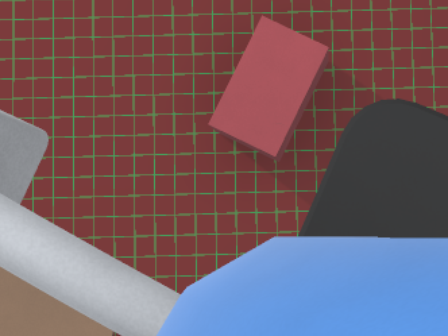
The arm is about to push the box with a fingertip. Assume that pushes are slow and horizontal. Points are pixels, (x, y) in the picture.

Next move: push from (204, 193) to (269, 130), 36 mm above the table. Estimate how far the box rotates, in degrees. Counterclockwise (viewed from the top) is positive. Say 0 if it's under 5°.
10
